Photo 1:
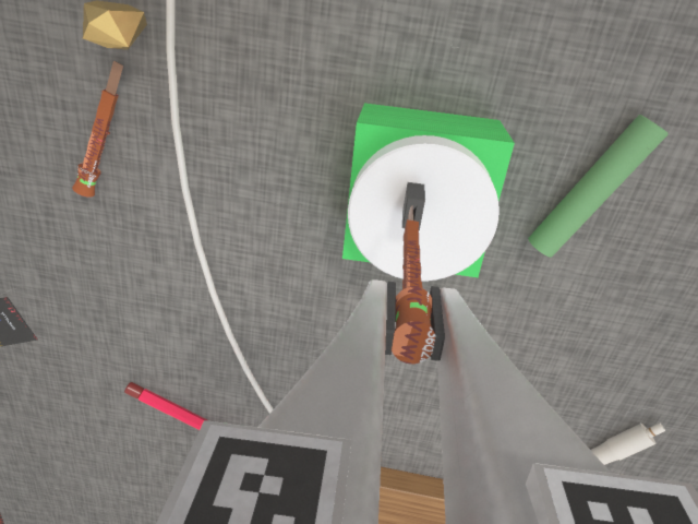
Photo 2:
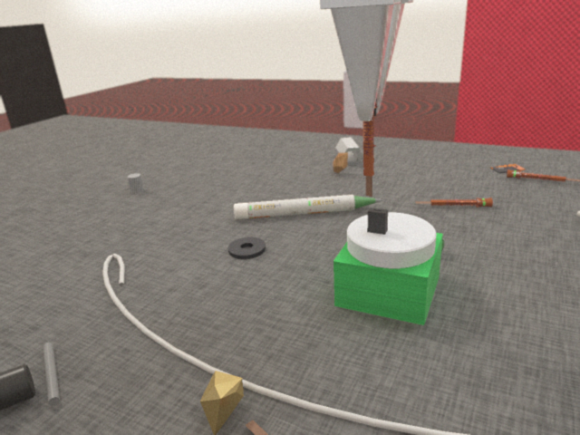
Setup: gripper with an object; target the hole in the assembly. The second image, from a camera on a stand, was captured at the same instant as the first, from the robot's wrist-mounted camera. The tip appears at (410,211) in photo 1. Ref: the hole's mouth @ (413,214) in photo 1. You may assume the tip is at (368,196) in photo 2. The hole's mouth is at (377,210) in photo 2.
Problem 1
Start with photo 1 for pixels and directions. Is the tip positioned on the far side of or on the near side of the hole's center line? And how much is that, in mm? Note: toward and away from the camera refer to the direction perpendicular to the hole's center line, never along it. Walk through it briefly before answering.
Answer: Photo 1: tip at (410,211), hole at (413,214)
Photo 2: tip at (368,196), hole at (377,210)
Let g be the gap along the axis, d the offset away from photo 1's camera, and s the offset to the right in photo 1
s ≈ -1.1 mm
In photo 1 it looks -1.1 mm out along the axis: 0.41 g + 0.91 d + 0.01 s = -1.1
In photo 2 it looks 9.0 mm out along the axis: 0.91 g - 0.04 d + 0.41 s = 9.0
Solving: g = 10.1 mm, d = -5.8 mm
So: near side, 5.8 mm

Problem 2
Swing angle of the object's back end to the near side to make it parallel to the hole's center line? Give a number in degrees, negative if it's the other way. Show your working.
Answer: If it were straight, the object would be seen about 23° from end-on
It's seen about 22° from end-on
Its back end leans 23 - 22 = 1° to the near side, so its tip points to the far side
So: -1

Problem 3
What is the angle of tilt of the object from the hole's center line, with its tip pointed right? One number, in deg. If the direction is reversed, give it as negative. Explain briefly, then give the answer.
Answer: Tip at (410,211)
50 mm back along its center line: (412,290)
If it were straight, that would be at (409,294)
The difference has a component of 2.4 px right
At about 4.18 px/mm, that's 2.4 / 4.18 = 0.6 mm
Its back end leans asin(0.6 / 50) = 1° that way, so its tip points left
So: -1
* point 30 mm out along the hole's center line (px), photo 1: (413,255)
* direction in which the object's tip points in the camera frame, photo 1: [0.10, -0.47, 0.87]
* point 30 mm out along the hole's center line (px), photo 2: (378,166)
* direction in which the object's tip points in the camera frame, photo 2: [0.08, 0.91, 0.41]
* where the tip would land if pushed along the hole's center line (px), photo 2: (368,210)
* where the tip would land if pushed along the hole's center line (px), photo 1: (410,199)
